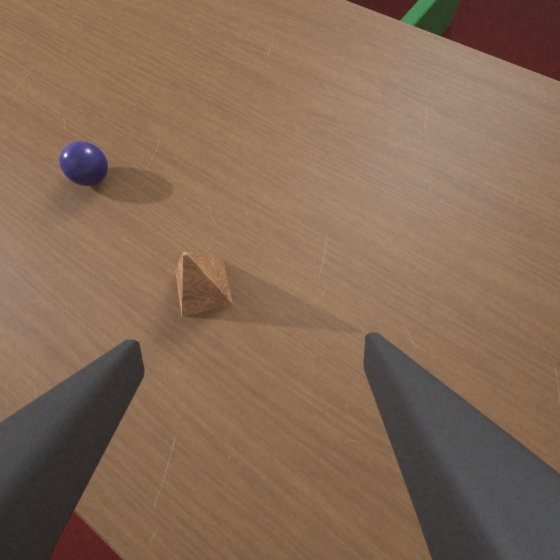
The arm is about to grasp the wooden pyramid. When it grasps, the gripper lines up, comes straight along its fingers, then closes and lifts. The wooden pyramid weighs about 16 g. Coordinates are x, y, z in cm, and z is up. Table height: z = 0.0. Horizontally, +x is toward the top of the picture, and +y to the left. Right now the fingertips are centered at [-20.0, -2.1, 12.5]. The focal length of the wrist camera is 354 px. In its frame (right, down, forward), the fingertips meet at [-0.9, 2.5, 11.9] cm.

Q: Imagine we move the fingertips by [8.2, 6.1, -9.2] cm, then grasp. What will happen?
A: It's held firmly, and lifts cleanly.

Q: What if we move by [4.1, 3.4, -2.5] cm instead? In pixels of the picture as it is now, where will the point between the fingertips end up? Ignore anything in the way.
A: [185, 274]

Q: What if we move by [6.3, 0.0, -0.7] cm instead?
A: [259, 209]

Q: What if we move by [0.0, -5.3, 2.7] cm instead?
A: [444, 331]

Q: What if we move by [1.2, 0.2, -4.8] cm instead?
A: [258, 349]

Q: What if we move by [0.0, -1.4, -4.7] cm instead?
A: [292, 375]

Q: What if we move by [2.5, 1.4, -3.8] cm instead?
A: [231, 317]

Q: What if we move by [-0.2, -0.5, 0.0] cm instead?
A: [268, 358]

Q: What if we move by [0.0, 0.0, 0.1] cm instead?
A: [252, 352]
